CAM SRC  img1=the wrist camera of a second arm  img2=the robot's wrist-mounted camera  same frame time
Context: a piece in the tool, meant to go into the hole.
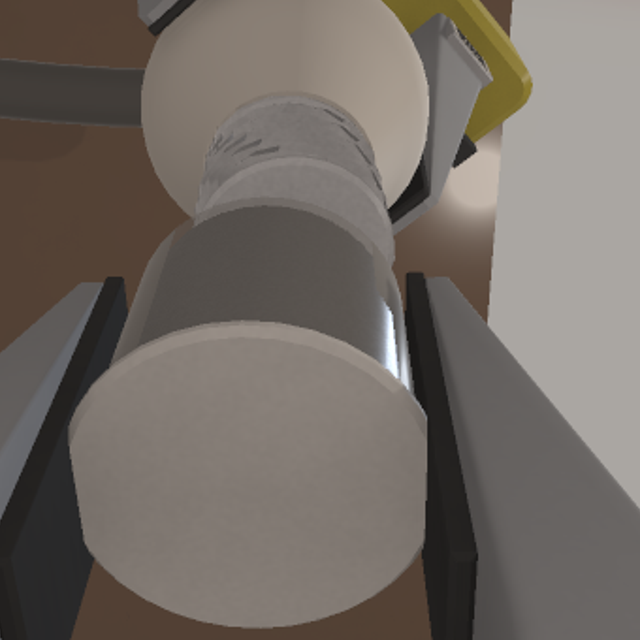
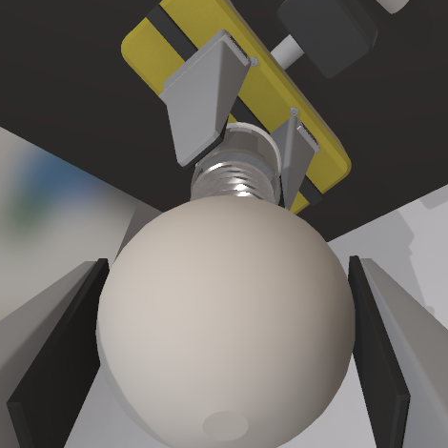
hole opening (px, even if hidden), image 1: (270, 315)
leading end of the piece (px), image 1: (294, 253)
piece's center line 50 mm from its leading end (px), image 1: (286, 122)
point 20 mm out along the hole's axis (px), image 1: (278, 236)
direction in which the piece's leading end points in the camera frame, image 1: [0.05, 0.40, -0.92]
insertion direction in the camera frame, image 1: [0.00, 0.41, -0.91]
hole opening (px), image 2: (235, 192)
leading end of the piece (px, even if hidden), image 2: (233, 197)
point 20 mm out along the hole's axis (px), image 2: (233, 218)
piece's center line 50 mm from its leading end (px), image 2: (230, 299)
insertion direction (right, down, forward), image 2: [-0.04, -0.44, 0.90]
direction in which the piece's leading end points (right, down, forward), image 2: [-0.07, -0.49, 0.87]
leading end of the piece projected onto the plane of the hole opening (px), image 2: (235, 183)
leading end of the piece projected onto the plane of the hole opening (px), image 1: (290, 300)
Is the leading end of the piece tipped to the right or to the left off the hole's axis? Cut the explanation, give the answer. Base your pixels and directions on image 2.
left
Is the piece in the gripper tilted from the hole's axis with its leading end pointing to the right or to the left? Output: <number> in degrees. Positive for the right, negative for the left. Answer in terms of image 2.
-2
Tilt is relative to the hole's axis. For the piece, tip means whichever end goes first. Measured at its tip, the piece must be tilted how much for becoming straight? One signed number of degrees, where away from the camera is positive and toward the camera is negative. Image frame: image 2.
+3°
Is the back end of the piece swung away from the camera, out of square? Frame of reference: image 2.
Yes
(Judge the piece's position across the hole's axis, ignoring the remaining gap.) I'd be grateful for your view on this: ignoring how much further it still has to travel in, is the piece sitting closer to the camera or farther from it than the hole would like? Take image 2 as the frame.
closer
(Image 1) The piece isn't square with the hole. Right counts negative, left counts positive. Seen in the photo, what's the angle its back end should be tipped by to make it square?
-3°
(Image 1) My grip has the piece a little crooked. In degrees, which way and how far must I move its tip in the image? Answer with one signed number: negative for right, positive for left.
3°
